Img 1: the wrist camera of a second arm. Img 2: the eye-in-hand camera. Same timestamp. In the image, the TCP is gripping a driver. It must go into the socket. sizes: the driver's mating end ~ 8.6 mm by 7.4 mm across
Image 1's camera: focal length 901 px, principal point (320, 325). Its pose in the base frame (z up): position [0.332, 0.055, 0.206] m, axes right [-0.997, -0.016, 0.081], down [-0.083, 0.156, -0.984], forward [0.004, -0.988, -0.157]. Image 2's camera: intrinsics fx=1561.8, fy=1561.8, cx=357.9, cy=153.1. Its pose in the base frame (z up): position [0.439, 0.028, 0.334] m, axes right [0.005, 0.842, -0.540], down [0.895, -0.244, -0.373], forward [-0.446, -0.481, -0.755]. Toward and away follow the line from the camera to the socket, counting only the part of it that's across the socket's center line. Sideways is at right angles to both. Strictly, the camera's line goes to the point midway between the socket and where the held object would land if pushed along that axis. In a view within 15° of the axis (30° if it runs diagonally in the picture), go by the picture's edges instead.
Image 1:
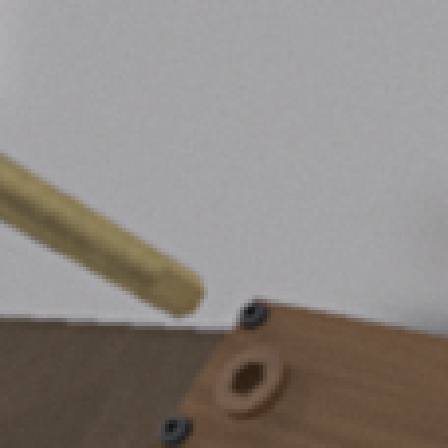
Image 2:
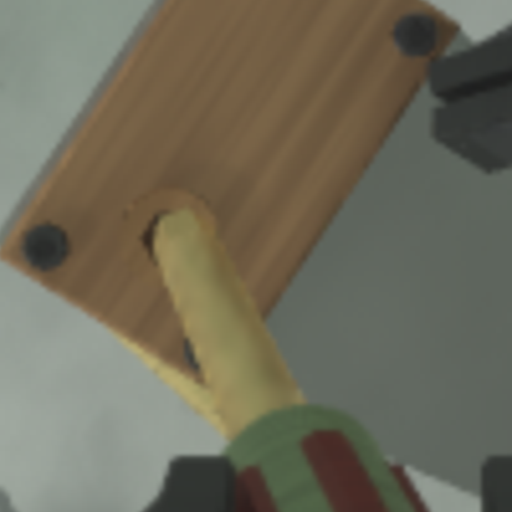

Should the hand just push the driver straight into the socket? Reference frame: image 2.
Not yet. Swing the driver's back end 7.9° left and 12.8° up in the image, pivoting on its tip. Twist it 22.4° clockwise, as seen from its back end. Move the driver 2 mm left and 3 mm down in the image. Then guide it straight in.
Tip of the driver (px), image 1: (191, 299)
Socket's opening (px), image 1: (247, 377)
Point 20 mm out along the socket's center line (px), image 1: (189, 313)
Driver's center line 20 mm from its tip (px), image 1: (96, 243)
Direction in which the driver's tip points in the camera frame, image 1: [0.64, 0.41, 0.65]
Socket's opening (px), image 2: (169, 239)
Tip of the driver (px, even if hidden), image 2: (182, 235)
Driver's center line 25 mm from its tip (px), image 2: (214, 304)
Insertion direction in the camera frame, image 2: [-0.13, -0.06, 0.99]
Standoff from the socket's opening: 24 mm
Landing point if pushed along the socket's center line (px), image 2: (179, 216)
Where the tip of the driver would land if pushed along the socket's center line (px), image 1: (262, 379)
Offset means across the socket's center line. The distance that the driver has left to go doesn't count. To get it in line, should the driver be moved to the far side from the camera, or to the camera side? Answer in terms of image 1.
To the far side from the camera, 3 mm.
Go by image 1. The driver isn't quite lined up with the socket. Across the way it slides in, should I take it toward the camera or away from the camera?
away
